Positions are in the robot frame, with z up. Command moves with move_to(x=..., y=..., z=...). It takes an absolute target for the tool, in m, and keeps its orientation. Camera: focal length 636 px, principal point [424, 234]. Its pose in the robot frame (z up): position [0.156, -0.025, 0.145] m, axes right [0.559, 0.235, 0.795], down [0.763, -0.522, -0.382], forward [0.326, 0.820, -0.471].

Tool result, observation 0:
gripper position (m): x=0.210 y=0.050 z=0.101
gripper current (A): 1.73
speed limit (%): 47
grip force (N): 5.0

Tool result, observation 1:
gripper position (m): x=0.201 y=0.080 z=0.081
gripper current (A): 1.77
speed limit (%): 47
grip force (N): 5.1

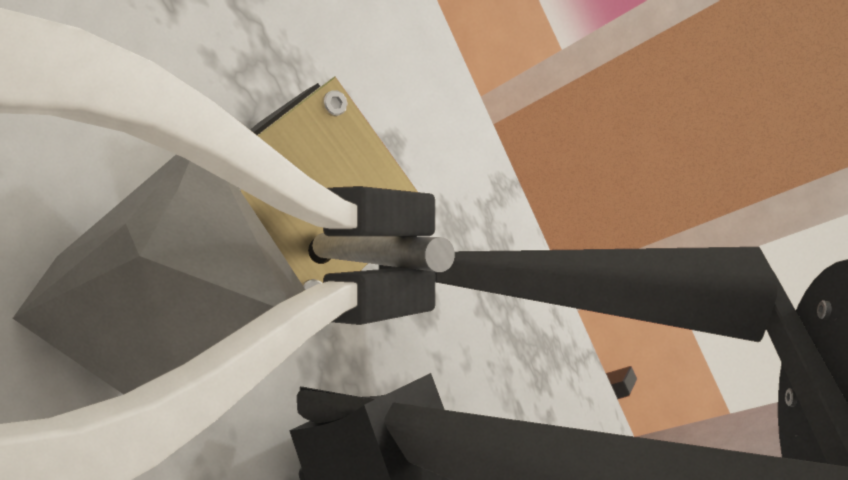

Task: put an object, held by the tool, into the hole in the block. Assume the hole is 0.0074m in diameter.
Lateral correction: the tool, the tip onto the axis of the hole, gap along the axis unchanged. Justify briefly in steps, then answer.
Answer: Now at x=0.201 y=0.080 z=0.081
Move by x=0.002 y=0.000 z=0.000
x: 0.201 + 0.002 = 0.203
y: 0.080 + 0.000 = 0.080
z: 0.081 + 0.000 = 0.081
So: move_to(x=0.203, y=0.080, z=0.081)

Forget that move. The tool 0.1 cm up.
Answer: move_to(x=0.201, y=0.080, z=0.082)

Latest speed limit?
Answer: 47%
